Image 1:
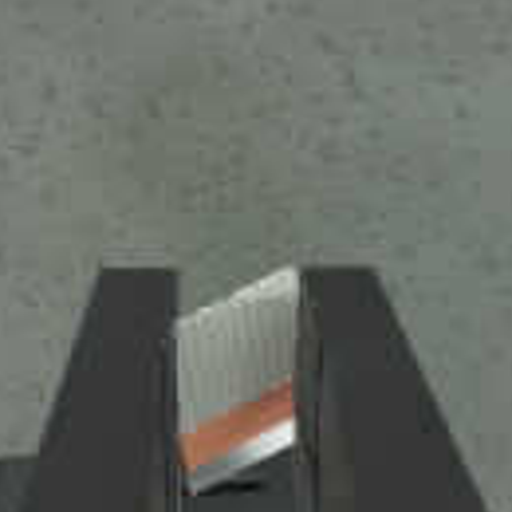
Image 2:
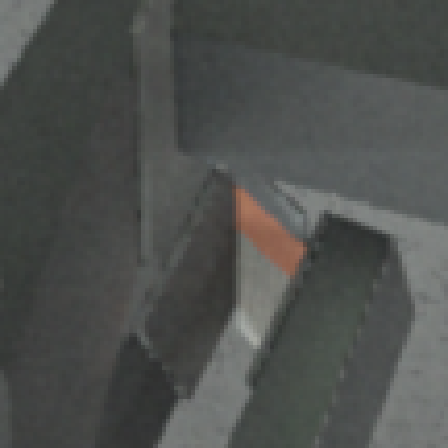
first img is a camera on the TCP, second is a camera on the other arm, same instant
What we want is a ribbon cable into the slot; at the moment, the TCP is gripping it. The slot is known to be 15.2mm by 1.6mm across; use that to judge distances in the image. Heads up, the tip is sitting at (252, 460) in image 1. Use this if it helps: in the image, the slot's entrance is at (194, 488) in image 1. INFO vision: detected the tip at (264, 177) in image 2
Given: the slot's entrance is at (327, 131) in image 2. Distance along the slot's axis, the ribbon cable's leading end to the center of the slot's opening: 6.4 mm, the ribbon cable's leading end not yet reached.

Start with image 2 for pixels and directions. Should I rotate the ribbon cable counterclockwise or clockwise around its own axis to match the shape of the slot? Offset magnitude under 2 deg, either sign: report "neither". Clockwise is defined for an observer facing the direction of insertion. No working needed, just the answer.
clockwise
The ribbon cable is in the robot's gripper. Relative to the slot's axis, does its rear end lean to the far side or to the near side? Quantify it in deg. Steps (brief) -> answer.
Tip at (264, 177)
10 mm back along its center line: (269, 255)
If it were straight, that would be at (272, 254)
The difference has a component of 0.4 px to the near side
At about 6.66 px/mm, that's 0.4 / 6.66 = 0.1 mm
Its rear end leans asin(0.1 / 10) = 1° that way, so its tip points to the far side
Answer: near side, 1 deg
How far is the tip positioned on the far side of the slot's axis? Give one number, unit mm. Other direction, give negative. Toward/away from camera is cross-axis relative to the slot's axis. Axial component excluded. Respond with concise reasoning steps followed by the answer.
Image 2: tip at (264, 177), slot at (327, 131)
Image 1: tip at (252, 460), slot at (194, 488)
Let g be the gap along the axis, d the offset away from image 2's camera, and s the offset to the right in image 2
s ≈ -6.8 mm
In image 2 it looks 3.9 mm out along the axis: 0.8 g - 0.6 d - 0.02 s = 3.9
In image 1 it looks 1.1 mm out along the axis: 0.56 g + 0.59 d + 0.57 s = 1.1
Solving: g = 6.4 mm, d = 2.3 mm
Answer: 2.3
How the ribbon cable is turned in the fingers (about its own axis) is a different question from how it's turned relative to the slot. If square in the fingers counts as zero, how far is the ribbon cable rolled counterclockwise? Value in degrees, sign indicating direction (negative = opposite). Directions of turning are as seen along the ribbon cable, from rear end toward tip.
27
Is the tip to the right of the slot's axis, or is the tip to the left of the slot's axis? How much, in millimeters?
left, 6.8 mm
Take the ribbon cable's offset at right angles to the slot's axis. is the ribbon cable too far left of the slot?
yes
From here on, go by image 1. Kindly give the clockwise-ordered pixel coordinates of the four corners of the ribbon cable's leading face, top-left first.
(189, 490), (310, 426), (314, 431), (192, 495)
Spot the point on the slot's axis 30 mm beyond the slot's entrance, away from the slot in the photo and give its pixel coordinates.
(146, 302)
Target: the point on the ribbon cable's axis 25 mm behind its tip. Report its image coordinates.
(226, 302)
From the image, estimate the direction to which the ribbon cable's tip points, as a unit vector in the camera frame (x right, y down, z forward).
[0.12, 0.74, 0.66]
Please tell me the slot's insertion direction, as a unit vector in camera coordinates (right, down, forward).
[0.15, 0.75, 0.64]
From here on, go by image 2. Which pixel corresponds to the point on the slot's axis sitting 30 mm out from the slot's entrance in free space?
(347, 359)
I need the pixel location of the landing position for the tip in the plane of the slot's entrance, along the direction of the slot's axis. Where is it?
(258, 126)
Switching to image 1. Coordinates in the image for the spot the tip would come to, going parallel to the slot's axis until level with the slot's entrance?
(259, 496)
